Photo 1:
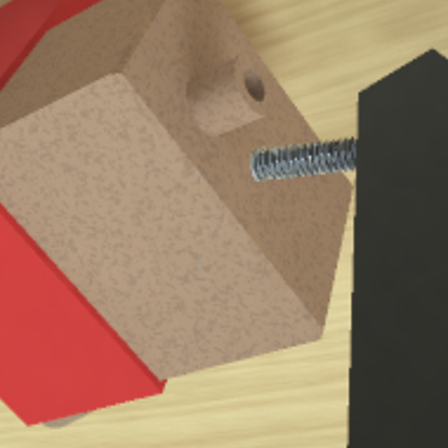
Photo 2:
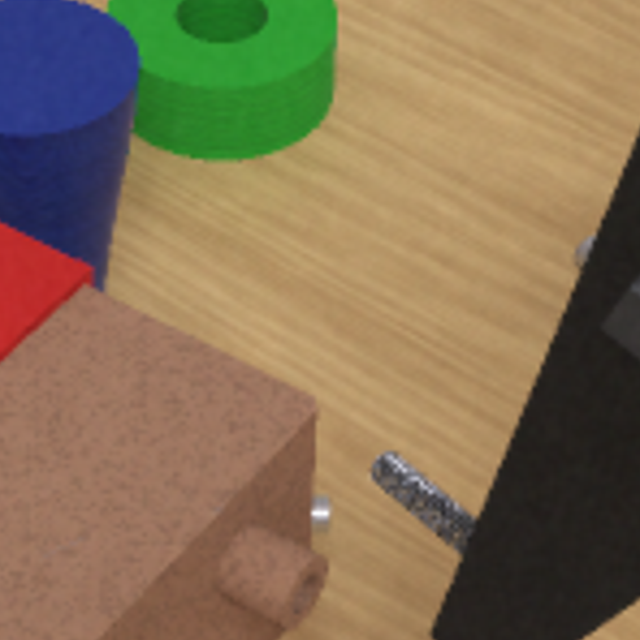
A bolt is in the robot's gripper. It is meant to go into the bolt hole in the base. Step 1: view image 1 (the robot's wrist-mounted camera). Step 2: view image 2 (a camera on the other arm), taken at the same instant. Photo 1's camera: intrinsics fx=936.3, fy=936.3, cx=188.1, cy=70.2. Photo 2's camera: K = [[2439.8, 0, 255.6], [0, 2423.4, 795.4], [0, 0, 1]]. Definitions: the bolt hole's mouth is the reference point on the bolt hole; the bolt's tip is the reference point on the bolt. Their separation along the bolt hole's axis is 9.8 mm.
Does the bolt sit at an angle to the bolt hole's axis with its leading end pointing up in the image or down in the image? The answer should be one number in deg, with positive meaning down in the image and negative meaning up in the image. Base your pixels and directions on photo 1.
-14
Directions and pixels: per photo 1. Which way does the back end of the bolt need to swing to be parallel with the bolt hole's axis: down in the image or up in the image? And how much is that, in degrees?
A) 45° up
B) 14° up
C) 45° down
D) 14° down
B
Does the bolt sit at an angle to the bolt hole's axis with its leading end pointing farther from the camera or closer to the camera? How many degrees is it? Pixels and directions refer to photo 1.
closer, 7°
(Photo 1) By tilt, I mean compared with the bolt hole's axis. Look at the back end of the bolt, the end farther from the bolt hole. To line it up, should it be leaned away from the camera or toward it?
Toward it
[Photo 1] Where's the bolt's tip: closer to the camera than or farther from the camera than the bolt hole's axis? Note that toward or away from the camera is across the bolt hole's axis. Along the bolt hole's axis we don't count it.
closer
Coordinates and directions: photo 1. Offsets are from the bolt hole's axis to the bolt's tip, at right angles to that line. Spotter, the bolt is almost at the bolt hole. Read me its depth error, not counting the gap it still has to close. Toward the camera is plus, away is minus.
+27.8 mm
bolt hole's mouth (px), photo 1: (254, 85)
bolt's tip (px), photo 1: (256, 165)
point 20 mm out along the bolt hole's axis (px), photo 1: (349, 43)
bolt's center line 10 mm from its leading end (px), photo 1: (319, 157)
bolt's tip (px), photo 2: (382, 464)
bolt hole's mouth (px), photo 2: (305, 593)
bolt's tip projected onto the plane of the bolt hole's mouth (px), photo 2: (319, 433)
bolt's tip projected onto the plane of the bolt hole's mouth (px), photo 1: (204, 185)
